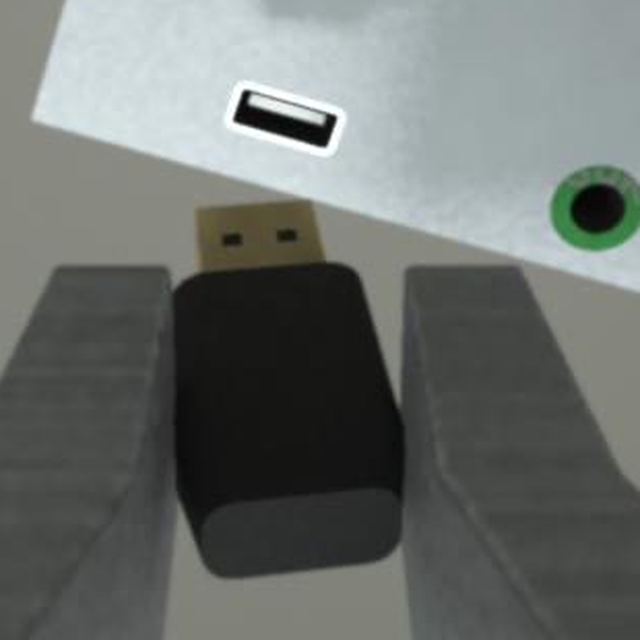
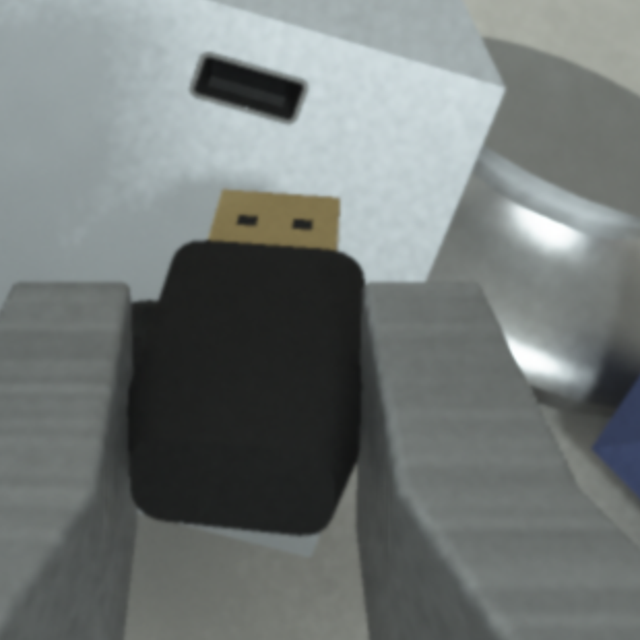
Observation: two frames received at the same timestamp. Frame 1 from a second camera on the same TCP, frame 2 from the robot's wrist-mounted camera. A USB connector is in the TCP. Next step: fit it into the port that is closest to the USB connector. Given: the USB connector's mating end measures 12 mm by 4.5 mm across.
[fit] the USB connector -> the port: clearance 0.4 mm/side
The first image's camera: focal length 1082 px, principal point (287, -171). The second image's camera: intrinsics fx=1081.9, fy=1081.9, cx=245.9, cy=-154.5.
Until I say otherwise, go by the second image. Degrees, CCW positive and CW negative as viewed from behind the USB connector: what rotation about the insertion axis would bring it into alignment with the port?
-17.6°
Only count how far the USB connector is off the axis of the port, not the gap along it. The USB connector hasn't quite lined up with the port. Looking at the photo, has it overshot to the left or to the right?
It has overshot to the right.
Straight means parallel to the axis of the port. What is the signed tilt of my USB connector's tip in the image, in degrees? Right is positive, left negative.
7.0°
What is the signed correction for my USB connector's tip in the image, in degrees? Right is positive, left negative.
-7.0°
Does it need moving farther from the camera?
No.
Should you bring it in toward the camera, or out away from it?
In toward the camera
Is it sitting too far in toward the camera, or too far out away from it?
Too far out away from it
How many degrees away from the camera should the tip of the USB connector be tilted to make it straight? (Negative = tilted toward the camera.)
-2.9°
